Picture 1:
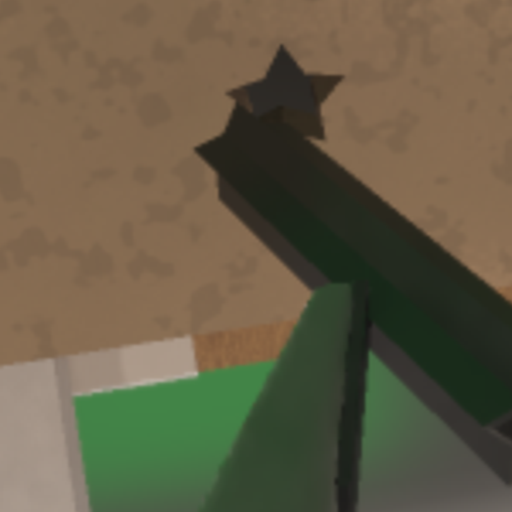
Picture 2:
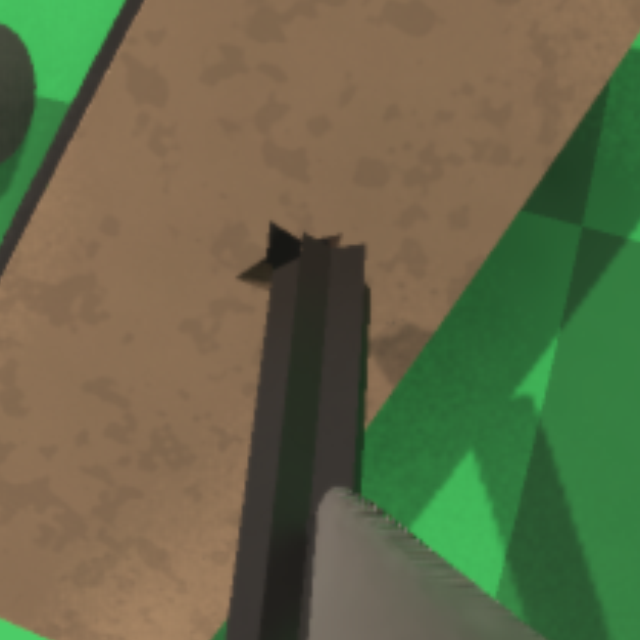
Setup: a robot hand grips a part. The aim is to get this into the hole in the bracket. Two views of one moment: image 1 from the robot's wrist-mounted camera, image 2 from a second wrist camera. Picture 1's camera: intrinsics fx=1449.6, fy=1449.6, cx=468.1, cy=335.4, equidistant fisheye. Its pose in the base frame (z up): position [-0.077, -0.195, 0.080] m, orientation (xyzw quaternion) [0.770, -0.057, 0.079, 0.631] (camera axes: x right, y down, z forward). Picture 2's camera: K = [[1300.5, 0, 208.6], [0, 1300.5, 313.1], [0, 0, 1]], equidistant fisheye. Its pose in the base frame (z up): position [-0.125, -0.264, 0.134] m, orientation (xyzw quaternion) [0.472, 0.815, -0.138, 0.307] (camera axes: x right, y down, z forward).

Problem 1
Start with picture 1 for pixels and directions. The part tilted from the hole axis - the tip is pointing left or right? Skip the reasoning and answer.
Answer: left
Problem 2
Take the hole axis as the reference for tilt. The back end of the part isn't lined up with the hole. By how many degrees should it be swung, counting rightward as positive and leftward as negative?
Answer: -16°
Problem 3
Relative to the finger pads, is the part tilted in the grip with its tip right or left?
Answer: left
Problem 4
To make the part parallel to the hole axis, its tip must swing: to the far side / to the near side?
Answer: near side
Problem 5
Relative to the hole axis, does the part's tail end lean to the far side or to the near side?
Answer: near side
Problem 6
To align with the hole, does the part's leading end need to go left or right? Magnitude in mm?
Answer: right, 5.4 mm
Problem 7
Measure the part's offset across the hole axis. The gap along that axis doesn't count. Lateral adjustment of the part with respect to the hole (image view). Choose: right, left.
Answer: Right
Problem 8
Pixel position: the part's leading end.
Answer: [240, 149]
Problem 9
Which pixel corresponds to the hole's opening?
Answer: [286, 101]
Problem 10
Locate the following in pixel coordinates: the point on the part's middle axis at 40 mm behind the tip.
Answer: [460, 345]
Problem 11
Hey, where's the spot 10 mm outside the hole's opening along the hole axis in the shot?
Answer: [302, 149]
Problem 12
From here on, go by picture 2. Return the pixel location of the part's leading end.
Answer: [325, 266]
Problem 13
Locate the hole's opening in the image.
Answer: [296, 272]
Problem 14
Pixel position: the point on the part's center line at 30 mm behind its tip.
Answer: [302, 528]
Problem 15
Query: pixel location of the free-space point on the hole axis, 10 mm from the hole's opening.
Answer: [296, 319]
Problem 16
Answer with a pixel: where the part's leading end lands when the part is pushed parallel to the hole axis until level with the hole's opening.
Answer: [323, 228]
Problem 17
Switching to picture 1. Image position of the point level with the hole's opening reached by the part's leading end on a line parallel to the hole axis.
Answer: [230, 109]
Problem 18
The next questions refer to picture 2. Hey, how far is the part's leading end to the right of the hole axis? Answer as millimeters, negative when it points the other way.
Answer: 2.8
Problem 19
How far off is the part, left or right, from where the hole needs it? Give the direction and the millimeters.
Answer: 2.8 mm right
